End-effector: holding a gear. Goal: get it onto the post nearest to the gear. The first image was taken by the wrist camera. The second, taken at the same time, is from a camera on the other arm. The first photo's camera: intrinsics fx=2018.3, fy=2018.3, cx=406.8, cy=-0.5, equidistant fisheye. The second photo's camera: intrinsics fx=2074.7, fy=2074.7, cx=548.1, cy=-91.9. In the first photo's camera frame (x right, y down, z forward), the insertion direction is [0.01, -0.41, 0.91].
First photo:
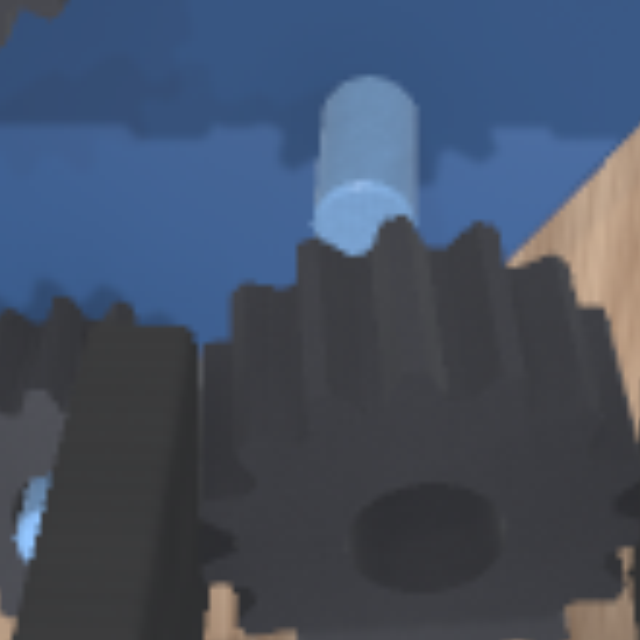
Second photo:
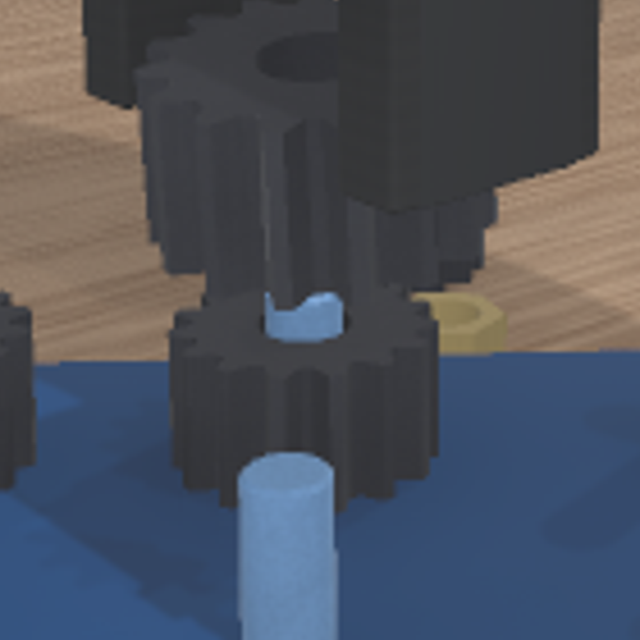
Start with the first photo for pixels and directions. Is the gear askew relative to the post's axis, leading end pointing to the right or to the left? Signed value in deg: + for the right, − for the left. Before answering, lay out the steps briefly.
Leading end at (407, 382)
10 mm back along its center line: (417, 466)
If it were straight, that would be at (406, 455)
The difference has a component of 11.6 px to the right
At about 12.71 px/mm, that's 11.6 / 12.71 = 0.9 mm
Its tail end leans asin(0.9 / 10) = 5° that way, so its leading end points to the left
Answer: -5

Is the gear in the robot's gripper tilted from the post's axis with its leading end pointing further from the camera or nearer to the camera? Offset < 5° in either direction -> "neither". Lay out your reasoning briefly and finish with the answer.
If it were straight, the gear would be seen about 35° from end-on
It's seen about 42° from end-on
Its tail end leans 42 - 35 = 7° further from the camera, so its leading end points nearer to the camera
Answer: nearer

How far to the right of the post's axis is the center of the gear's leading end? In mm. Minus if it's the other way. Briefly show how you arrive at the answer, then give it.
Leading end at (407, 382), post at (364, 229)
Gap along the axis ≈ 28.0 mm
Pushed straight on, it lands at (409, 211)
Its miss has a component of 45.2 px to the right
Scale that way ≈ 10.54 px/mm
Offset = 45.2 / 10.54 = 4.3 mm
Answer: 4.3
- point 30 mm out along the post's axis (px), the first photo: (354, 415)
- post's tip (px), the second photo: (286, 471)
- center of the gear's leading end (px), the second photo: (324, 221)
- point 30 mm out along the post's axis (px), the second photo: (282, 196)
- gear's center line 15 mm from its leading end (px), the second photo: (317, 85)
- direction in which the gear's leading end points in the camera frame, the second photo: [0.01, 0.94, 0.33]
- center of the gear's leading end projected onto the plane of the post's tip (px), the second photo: (327, 479)

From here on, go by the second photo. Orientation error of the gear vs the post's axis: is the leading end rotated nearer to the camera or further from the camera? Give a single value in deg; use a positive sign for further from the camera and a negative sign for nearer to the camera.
8

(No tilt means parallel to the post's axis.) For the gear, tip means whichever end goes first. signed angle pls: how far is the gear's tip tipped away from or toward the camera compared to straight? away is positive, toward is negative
+8°

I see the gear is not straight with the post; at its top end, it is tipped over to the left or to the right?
It is tipped to the left.

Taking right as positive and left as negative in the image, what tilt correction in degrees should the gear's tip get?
-2°

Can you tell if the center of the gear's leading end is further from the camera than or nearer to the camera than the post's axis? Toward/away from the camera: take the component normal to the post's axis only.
nearer

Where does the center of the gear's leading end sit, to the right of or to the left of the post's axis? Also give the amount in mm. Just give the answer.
right, 4.2 mm

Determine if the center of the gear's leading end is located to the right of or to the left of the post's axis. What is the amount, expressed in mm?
right, 4.2 mm
